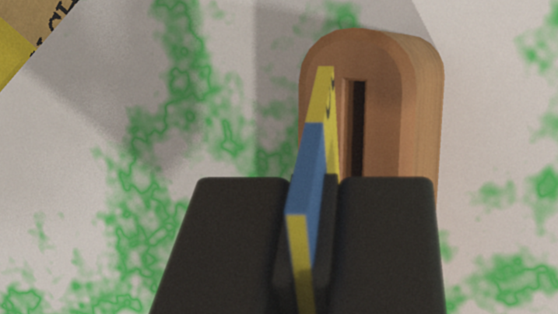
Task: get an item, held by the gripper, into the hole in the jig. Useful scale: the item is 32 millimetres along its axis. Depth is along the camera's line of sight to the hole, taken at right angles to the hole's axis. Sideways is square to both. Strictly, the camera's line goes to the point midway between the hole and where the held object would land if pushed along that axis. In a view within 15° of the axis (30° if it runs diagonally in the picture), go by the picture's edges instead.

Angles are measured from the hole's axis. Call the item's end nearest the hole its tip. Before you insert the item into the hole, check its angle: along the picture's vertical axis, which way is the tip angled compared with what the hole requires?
Up

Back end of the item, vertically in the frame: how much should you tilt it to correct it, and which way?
25.8°, up

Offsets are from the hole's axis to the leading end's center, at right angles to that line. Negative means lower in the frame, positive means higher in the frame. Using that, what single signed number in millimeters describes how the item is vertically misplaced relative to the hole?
+4.3 mm

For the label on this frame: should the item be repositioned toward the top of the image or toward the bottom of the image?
Bottom
